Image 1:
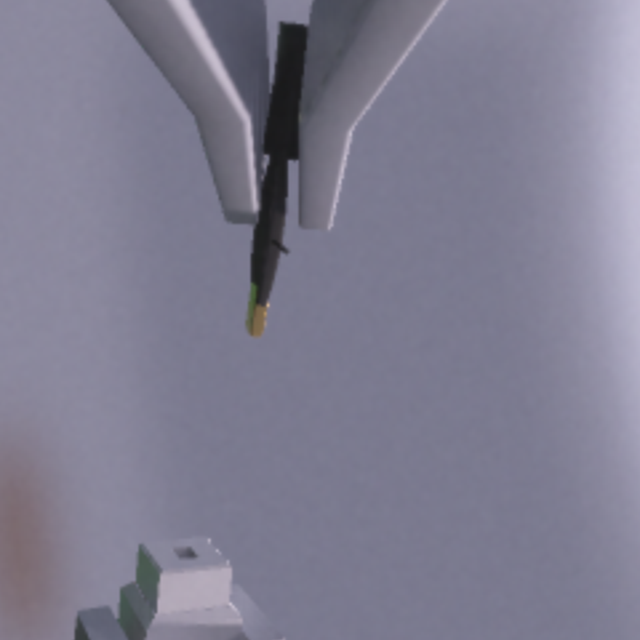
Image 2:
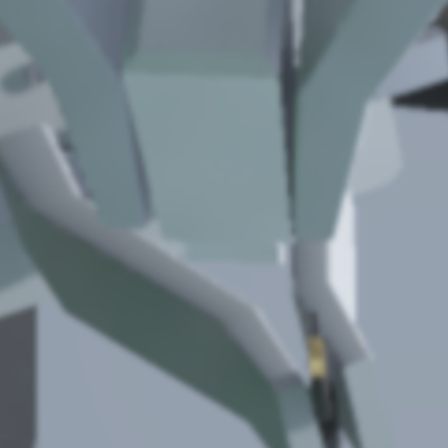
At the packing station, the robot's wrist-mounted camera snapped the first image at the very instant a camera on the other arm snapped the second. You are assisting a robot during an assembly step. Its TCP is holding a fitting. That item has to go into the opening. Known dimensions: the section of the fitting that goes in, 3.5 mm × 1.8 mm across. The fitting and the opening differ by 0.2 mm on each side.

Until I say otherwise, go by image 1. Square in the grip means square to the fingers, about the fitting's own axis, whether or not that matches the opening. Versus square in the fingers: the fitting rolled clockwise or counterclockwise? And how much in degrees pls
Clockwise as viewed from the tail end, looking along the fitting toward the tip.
Unclear from this view: probably between 14 deg counterclockwise and 43 deg counterclockwise. A closer look or another angle would help.

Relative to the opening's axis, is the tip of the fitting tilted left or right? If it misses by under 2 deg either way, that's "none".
Left

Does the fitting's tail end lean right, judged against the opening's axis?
Yes

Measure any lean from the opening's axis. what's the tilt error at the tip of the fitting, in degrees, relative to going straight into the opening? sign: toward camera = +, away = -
-7°

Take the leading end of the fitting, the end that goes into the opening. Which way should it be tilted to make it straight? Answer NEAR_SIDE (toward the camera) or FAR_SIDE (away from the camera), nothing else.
NEAR_SIDE

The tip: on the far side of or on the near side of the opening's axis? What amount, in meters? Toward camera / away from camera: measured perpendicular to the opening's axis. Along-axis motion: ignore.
0.0031 m to the far side

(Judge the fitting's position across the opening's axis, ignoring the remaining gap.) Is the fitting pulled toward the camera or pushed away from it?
pushed

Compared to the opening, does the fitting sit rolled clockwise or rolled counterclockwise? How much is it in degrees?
Unclear from this view: somewhere between 22 deg clockwise and 8 deg counterclockwise. A closer look or another angle would help.

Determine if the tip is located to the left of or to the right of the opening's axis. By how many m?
0.0063 m right

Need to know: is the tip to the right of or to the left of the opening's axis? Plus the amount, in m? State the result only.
0.0063 m right
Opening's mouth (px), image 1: (184, 552)
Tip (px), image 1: (253, 334)
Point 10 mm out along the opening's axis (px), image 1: (191, 478)
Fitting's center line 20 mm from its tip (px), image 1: (274, 187)
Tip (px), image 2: (314, 349)
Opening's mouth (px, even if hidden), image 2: (238, 216)
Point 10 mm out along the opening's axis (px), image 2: (245, 264)
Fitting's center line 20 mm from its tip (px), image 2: (320, 397)
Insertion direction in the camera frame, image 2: [0.04, -0.47, -0.88]
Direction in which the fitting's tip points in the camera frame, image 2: [0.03, -0.36, -0.93]
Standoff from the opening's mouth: 0.0291 m
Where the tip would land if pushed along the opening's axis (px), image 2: (306, 226)
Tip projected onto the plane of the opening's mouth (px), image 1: (234, 545)

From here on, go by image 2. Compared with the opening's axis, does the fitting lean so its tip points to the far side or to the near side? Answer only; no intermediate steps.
Near side

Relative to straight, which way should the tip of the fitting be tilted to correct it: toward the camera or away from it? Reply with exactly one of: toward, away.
away
